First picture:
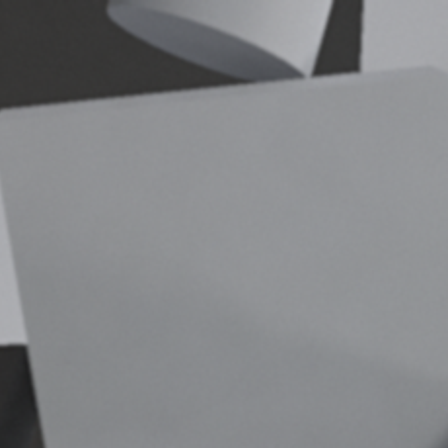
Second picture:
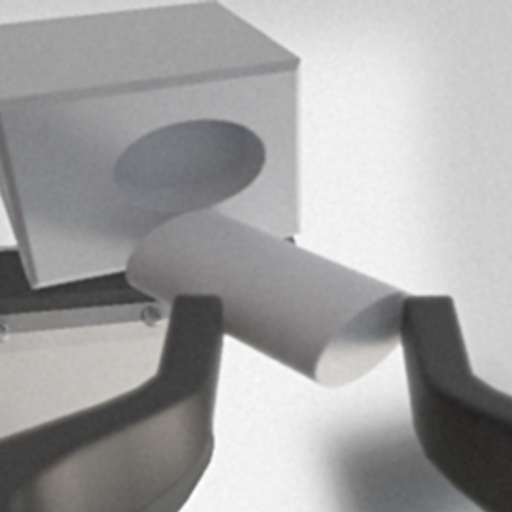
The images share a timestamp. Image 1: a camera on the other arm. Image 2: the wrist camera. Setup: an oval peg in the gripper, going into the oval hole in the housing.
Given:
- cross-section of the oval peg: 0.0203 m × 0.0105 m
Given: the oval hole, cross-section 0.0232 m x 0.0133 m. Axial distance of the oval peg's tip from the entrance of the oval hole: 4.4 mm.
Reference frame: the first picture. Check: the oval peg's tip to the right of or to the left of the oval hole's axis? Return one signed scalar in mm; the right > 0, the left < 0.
-2

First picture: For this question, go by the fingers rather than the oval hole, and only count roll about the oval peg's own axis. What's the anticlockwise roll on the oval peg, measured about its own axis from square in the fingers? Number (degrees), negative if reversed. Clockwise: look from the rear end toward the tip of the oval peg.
0.3
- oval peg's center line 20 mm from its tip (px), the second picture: (277, 295)
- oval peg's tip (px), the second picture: (179, 249)

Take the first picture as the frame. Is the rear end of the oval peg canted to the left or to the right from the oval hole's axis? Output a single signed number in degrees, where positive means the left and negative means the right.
-23.7

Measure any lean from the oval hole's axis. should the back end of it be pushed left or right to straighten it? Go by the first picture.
left
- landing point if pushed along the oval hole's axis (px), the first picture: (216, 96)
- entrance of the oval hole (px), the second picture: (191, 166)
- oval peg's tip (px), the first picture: (209, 48)
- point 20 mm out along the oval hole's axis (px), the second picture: (238, 223)

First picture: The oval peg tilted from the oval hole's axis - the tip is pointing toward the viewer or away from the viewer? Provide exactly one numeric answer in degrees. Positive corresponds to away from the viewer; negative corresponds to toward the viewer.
-6.3

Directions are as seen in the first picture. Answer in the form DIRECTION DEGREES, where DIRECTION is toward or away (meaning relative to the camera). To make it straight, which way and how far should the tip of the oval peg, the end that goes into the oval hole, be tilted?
away 6.3

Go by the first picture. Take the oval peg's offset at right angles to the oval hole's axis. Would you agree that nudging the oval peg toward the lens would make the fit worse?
Yes

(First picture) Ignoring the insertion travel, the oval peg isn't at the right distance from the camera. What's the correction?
Move it farther from the camera.
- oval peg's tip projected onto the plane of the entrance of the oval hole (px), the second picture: (171, 237)
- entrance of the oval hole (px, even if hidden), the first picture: (234, 117)

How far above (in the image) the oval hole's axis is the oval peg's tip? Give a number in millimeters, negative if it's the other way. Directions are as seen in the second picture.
-10

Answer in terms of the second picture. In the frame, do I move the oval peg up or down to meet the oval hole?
up
